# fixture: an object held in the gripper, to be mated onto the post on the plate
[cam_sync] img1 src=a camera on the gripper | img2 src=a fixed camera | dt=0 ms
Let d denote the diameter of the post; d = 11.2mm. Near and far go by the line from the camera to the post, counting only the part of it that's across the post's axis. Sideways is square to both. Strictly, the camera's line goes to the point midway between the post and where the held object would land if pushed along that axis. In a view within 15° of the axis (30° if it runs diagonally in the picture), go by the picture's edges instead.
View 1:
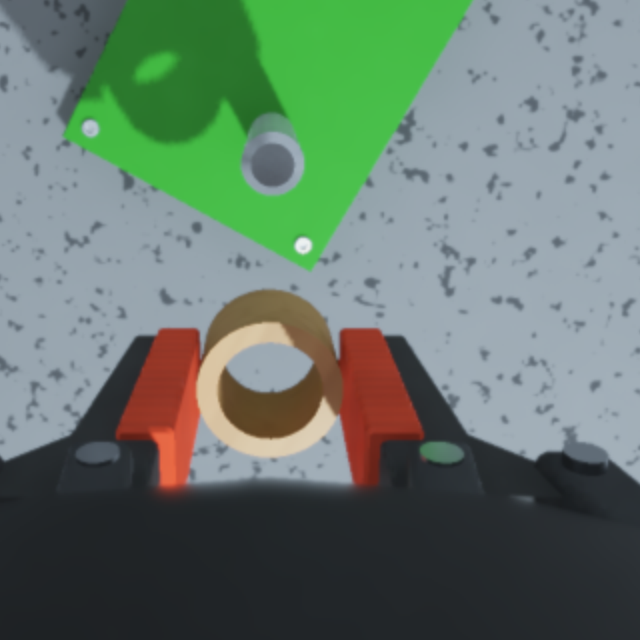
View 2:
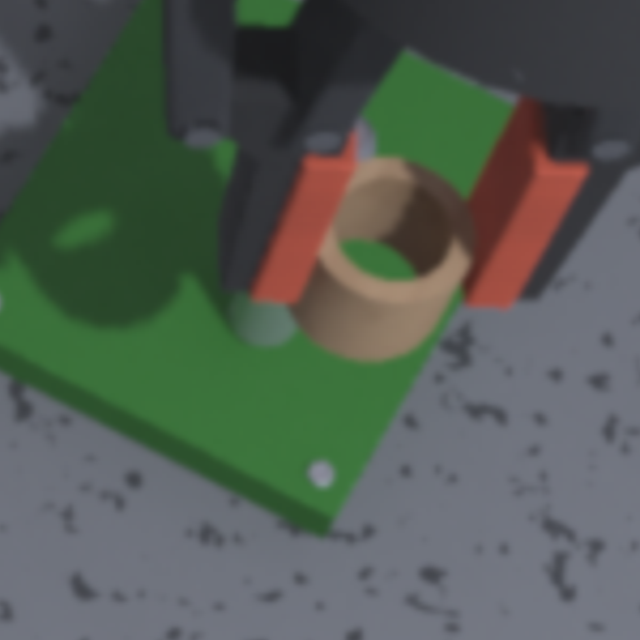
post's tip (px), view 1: (272, 165)
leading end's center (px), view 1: (268, 349)
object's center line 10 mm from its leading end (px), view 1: (269, 372)
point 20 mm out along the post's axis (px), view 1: (273, 182)
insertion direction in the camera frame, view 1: [0.00, -0.27, 0.96]
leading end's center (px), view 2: (361, 290)
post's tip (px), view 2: (340, 133)
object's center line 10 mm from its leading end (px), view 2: (379, 255)
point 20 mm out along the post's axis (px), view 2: (373, 57)
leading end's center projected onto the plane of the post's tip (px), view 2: (347, 319)
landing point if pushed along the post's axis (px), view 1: (268, 332)
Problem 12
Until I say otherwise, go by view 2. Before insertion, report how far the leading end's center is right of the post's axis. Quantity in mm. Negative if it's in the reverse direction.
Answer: 12
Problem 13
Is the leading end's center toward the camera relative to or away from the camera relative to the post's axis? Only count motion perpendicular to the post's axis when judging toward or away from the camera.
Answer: toward
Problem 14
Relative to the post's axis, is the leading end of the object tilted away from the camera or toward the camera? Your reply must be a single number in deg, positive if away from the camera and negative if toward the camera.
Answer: 0.4
